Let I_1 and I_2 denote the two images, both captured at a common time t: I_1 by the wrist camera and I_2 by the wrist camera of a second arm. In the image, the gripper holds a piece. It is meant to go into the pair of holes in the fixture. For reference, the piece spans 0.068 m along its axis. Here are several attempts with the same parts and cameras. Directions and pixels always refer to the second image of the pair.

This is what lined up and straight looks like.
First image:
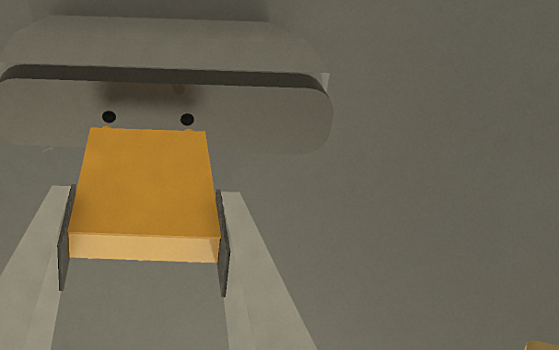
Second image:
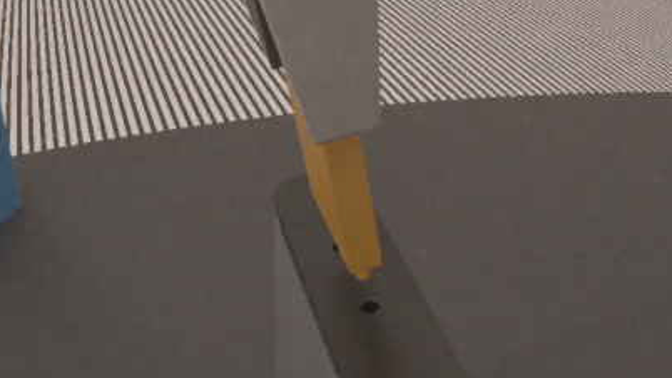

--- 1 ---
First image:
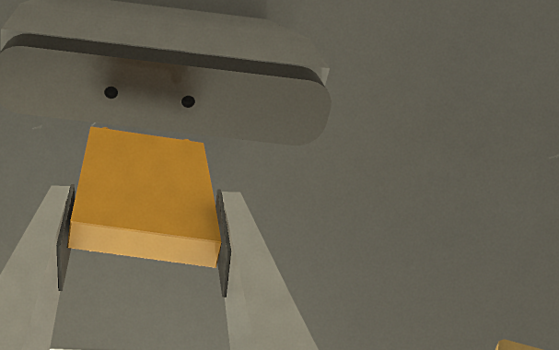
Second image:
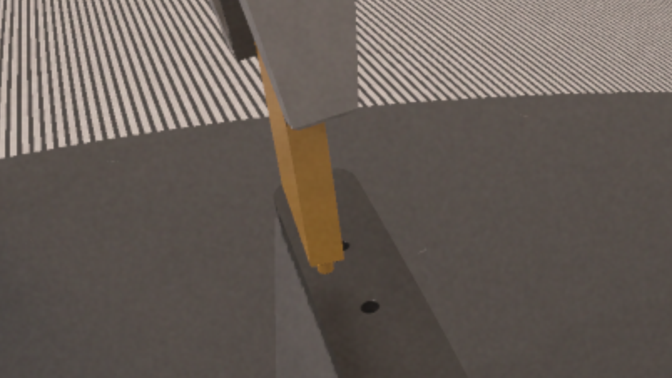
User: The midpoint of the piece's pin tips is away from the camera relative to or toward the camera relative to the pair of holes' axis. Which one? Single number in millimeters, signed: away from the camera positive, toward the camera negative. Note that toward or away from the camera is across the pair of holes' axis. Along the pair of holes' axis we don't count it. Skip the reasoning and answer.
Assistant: -1.0
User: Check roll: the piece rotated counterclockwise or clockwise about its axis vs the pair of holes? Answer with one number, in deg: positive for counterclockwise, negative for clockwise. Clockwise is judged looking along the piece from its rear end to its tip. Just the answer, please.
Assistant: -2
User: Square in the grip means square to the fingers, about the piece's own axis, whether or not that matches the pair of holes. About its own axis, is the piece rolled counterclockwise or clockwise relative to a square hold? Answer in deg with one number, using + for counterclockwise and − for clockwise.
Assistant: -7

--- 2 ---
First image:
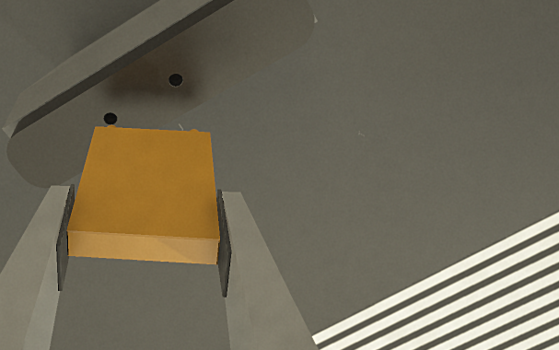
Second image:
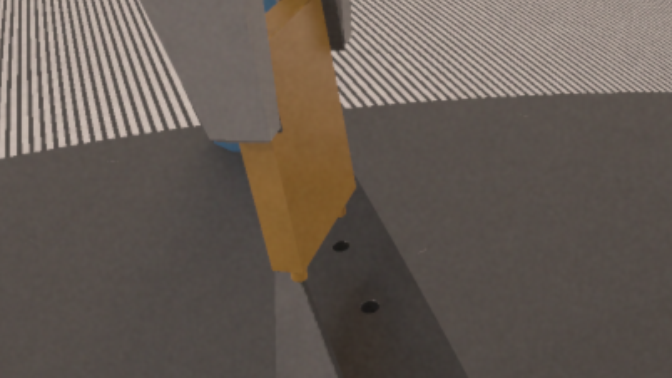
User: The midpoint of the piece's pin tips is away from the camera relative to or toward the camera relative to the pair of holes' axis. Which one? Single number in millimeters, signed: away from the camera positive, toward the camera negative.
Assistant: -0.9
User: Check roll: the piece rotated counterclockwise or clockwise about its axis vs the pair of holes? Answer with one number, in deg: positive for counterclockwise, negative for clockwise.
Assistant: -35
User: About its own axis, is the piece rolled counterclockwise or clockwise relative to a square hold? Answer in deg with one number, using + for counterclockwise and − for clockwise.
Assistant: 0
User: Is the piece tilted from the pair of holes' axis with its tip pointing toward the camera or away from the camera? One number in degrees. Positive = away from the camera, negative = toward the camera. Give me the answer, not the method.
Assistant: -2

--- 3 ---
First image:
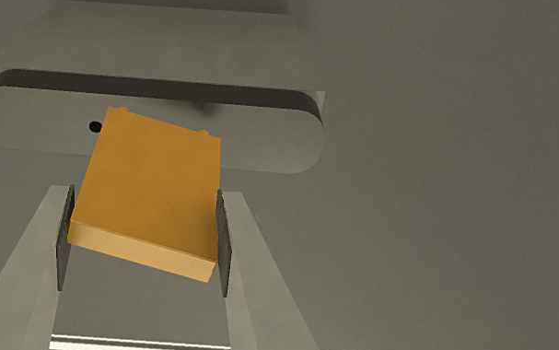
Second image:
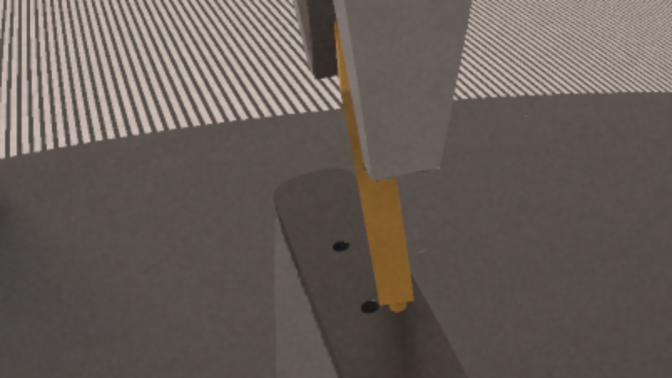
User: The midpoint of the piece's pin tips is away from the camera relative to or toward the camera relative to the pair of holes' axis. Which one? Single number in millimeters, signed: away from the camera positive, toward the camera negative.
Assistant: -9.9
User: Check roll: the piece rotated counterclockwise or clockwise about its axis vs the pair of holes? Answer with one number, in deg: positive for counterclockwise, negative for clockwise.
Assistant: -13
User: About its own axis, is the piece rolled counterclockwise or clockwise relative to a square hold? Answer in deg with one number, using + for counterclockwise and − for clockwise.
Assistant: -13
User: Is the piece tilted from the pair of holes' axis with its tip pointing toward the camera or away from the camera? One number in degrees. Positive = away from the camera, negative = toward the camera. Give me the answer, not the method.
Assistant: 0
